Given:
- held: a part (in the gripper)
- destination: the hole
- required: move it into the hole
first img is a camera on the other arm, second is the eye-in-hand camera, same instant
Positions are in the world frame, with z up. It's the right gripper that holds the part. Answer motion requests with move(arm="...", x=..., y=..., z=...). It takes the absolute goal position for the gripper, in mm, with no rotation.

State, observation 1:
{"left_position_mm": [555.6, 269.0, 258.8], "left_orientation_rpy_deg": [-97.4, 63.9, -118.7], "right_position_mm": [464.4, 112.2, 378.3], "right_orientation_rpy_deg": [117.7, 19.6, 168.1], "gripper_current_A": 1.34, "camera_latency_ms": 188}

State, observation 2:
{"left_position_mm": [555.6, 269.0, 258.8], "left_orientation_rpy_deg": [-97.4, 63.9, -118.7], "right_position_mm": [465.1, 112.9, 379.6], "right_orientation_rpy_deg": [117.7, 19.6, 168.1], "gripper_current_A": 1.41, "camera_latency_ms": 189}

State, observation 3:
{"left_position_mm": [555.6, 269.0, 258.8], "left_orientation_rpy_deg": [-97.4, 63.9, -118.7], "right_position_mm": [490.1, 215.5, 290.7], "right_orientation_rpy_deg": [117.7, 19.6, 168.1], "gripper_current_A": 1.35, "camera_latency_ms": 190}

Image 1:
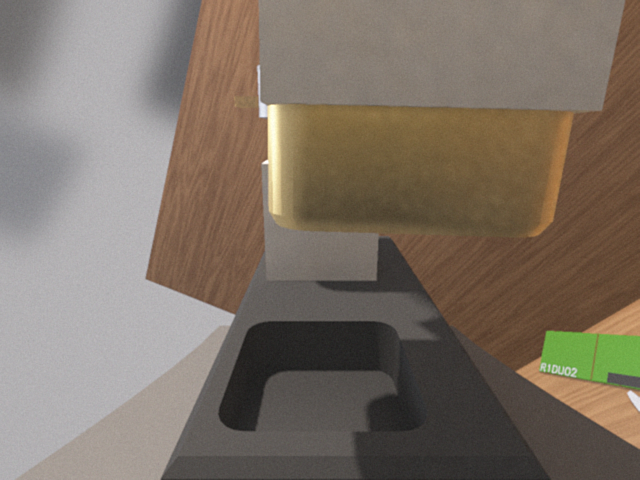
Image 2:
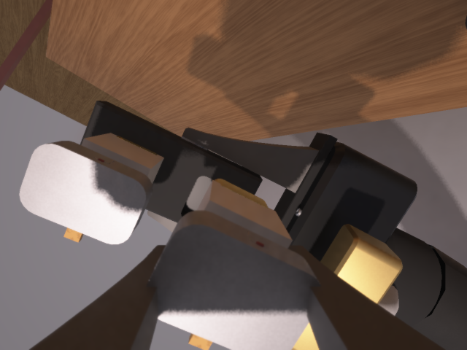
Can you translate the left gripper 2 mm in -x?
move(arm="left", x=553.6, y=269.0, z=258.8)
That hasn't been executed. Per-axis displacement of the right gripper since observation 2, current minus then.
[25.0, 102.6, -88.9]
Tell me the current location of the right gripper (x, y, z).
[490.1, 215.5, 290.7]
